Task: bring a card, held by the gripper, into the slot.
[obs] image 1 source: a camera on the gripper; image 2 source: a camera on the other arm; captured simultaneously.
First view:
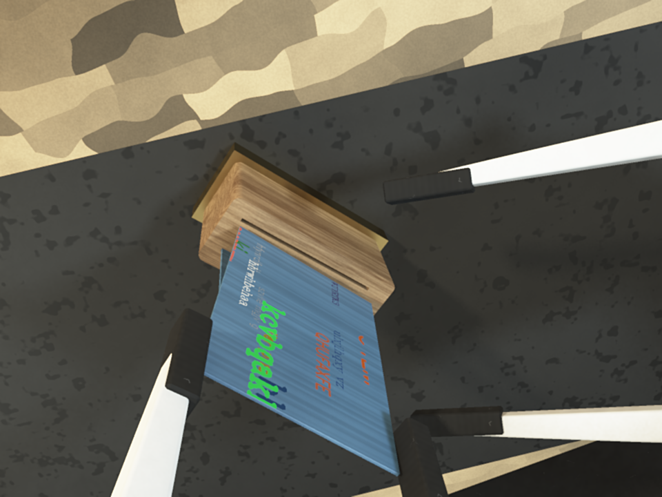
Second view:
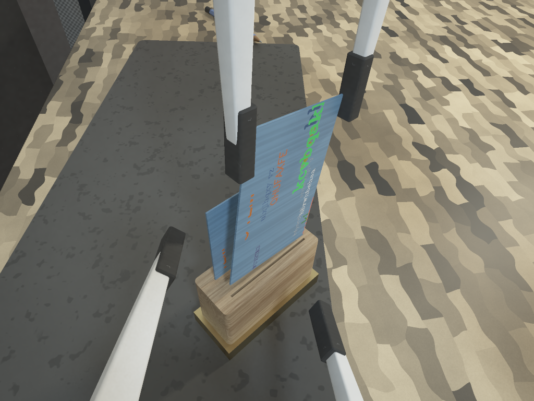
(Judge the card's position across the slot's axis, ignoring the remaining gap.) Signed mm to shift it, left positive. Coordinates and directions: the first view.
-0.9 mm
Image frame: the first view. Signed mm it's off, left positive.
0.9 mm
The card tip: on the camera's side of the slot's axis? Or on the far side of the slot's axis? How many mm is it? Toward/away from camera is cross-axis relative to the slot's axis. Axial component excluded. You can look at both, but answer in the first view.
far side, 0.9 mm
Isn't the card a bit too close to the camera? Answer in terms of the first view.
No
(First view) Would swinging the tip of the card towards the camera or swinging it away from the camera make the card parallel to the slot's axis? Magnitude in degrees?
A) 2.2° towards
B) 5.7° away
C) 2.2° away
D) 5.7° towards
D
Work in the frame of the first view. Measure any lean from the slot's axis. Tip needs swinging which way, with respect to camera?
Toward the camera.
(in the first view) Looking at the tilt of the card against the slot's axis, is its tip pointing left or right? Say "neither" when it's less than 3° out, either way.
right
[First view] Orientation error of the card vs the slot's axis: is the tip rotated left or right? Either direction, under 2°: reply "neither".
right
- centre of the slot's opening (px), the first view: (307, 255)
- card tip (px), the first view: (307, 266)
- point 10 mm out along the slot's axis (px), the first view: (310, 269)
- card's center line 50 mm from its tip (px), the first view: (304, 341)
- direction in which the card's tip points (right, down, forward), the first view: [-0.02, -0.38, 0.92]
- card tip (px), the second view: (269, 257)
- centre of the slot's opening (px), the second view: (270, 265)
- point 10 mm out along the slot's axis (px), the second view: (270, 254)
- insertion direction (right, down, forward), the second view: [-0.02, 0.69, 0.72]
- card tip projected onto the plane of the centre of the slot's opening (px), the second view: (268, 264)
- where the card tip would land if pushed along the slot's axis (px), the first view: (305, 258)
